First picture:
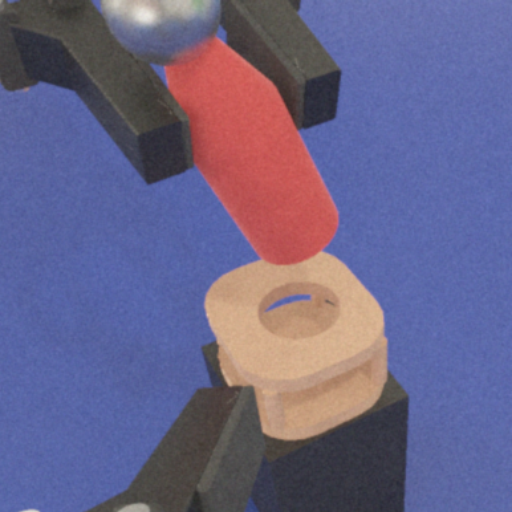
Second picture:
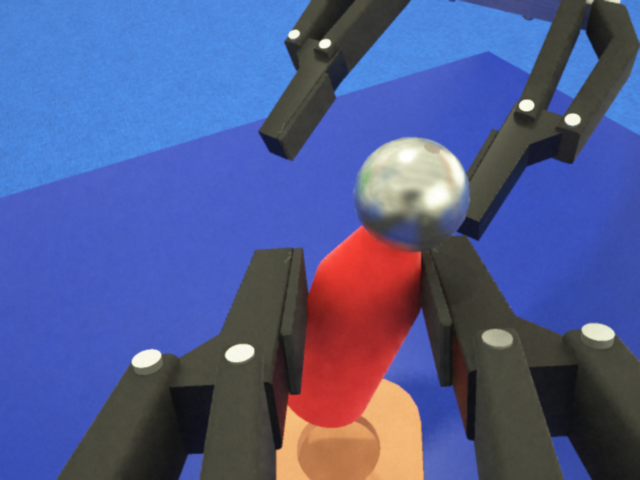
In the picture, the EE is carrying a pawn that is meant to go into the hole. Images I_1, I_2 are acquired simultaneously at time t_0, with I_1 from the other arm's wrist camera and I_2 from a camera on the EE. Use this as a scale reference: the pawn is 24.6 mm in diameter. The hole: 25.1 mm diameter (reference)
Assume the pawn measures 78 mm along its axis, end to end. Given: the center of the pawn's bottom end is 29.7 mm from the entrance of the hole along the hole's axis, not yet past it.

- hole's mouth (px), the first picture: (299, 309)
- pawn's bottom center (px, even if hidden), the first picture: (296, 230)
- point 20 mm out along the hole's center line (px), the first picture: (292, 257)
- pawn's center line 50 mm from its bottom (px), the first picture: (204, 76)
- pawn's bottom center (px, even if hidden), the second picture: (324, 386)
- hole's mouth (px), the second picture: (338, 447)
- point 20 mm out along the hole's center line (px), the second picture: (332, 410)
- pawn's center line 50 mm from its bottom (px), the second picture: (383, 255)
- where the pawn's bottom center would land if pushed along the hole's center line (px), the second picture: (333, 443)
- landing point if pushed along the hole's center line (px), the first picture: (305, 309)

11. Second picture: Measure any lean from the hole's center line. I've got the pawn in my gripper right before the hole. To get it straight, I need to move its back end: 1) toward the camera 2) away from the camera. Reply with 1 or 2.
2

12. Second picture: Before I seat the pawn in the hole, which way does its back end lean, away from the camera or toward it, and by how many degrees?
Toward the camera, by 3 degrees.

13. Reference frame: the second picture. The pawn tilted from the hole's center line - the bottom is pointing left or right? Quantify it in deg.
left, 19°

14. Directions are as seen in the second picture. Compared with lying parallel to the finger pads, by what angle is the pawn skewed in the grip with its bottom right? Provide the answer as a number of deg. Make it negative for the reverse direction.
-20

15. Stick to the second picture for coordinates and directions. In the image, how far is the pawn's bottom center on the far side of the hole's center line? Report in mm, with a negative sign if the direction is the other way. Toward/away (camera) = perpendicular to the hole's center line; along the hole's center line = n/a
1

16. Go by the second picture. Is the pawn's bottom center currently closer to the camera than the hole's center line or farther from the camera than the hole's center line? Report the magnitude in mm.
farther, 1 mm

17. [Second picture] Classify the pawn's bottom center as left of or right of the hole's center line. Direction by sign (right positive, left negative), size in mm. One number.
-1
